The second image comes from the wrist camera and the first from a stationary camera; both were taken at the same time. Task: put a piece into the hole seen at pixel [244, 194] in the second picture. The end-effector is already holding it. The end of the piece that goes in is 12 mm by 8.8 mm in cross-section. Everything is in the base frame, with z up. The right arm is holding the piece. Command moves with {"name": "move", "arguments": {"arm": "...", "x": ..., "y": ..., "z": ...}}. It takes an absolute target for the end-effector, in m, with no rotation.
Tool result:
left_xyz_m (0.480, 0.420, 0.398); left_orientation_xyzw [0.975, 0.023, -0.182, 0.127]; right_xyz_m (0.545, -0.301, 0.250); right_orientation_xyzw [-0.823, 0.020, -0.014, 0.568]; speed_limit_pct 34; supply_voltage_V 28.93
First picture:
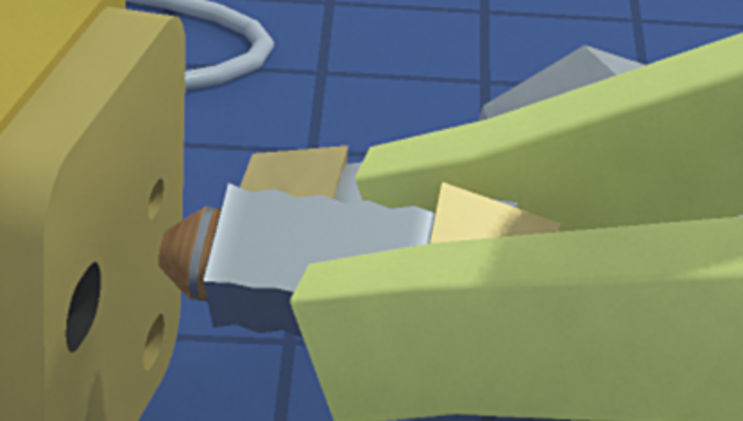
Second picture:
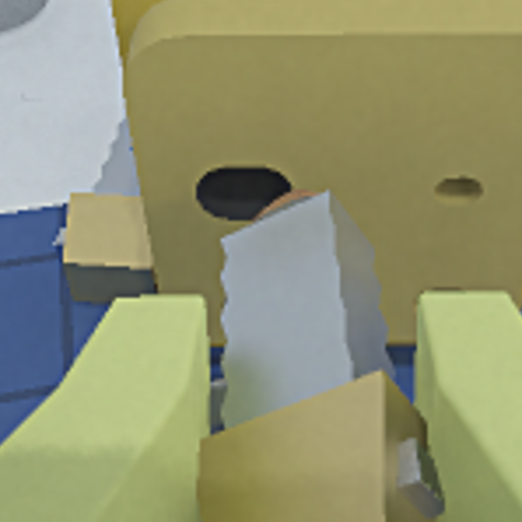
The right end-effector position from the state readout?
(0.545, -0.301, 0.250)
